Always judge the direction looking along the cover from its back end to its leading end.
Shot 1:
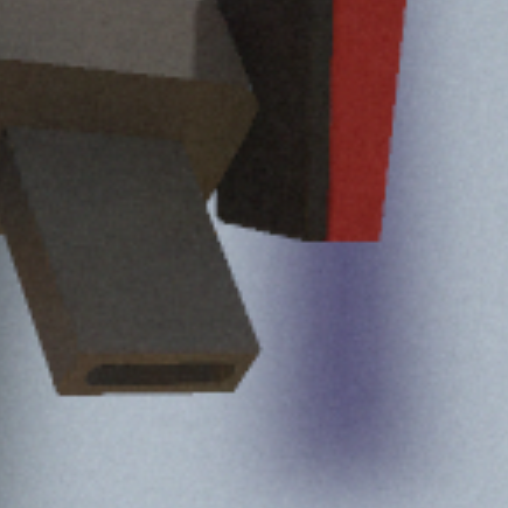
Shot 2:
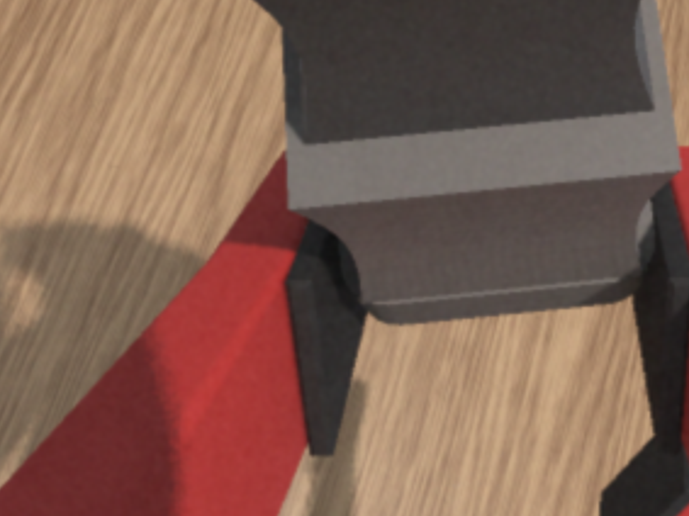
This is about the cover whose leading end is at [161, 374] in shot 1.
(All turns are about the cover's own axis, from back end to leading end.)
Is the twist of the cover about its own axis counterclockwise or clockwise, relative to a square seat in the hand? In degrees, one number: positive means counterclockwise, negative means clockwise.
5
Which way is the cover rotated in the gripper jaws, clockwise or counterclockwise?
counterclockwise
